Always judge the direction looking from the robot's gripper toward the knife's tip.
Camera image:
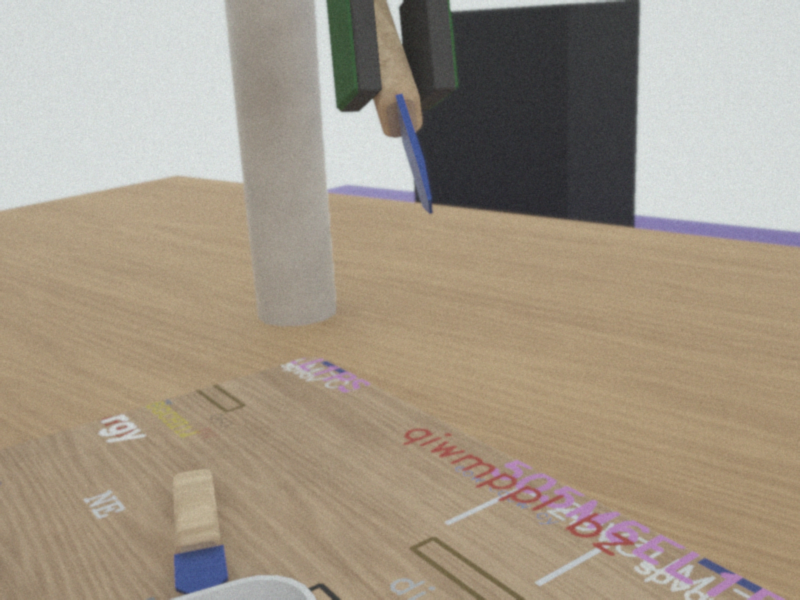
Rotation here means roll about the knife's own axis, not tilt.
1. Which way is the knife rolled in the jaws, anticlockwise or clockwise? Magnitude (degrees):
clockwise, 18°
